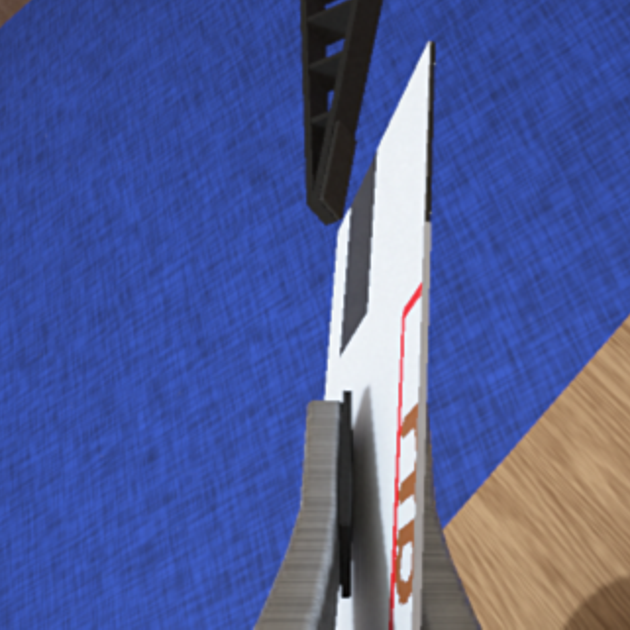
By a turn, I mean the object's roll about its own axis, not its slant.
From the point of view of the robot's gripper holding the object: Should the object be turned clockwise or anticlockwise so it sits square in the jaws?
Anticlockwise
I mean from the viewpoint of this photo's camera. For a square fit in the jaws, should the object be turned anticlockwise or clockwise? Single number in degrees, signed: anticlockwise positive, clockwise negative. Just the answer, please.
14
